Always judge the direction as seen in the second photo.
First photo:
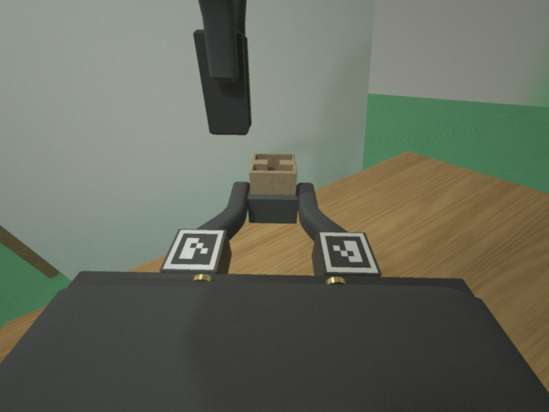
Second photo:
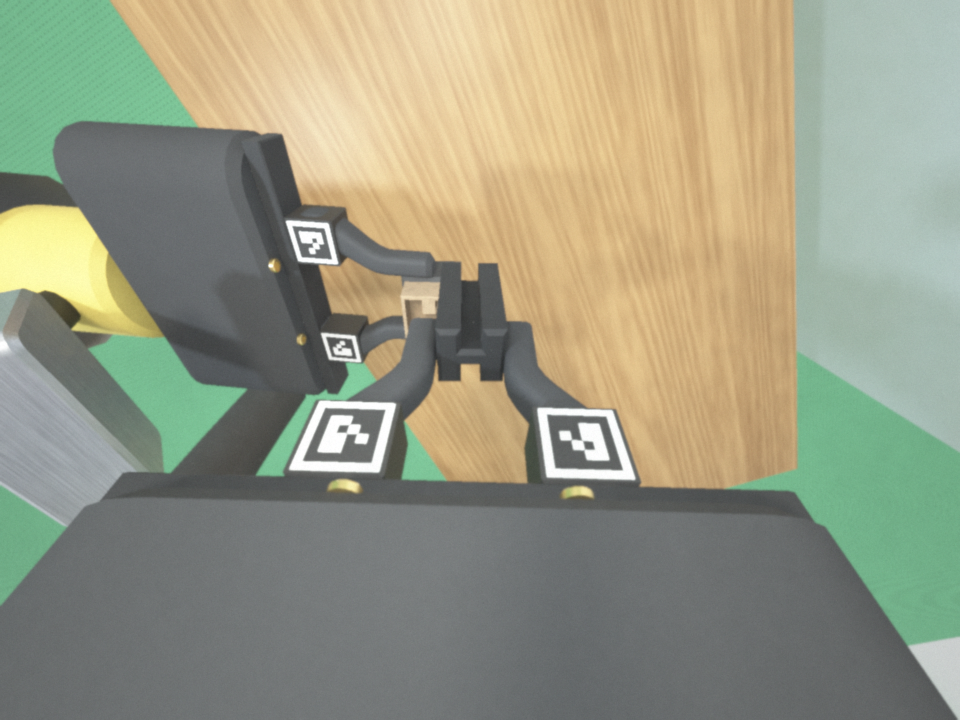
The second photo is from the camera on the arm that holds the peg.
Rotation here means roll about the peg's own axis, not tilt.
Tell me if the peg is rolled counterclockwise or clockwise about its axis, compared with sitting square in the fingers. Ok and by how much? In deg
0.1 degrees counterclockwise

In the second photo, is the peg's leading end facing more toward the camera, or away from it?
Away
